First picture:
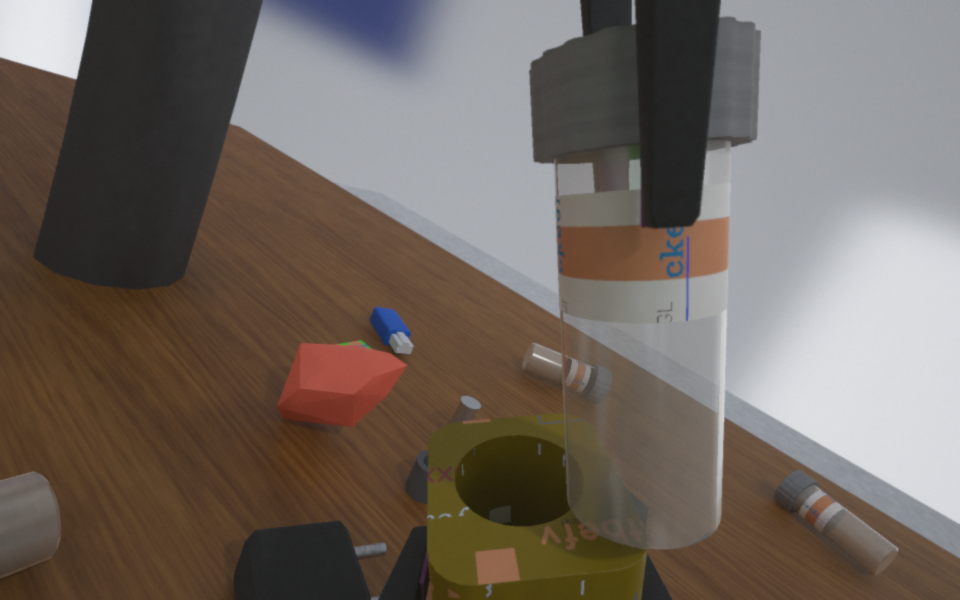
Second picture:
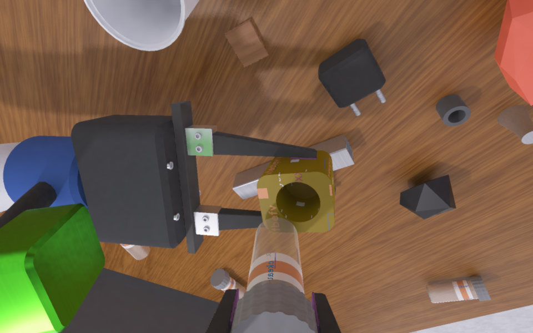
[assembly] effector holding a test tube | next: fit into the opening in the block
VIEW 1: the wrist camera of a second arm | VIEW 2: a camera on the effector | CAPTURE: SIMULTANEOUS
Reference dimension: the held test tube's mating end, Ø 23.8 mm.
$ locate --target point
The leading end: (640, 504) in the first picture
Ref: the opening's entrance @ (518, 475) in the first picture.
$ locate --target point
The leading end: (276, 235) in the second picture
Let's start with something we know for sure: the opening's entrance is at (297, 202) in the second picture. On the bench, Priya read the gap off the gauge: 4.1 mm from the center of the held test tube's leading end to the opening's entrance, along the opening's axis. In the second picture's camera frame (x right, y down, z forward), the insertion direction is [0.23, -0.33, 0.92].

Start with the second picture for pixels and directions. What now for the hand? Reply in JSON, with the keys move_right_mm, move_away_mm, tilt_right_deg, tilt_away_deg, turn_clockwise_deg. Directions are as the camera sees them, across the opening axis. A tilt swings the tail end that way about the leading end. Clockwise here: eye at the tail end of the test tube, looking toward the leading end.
{"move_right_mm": 5.7, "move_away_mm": -22.1, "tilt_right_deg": -10, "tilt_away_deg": 5, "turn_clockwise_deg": 0}
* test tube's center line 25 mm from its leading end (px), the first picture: (639, 359)
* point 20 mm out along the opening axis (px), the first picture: (517, 385)
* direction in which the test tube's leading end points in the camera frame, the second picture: [0.05, -0.29, 0.96]
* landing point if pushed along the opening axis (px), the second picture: (277, 231)
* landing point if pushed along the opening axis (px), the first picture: (638, 523)
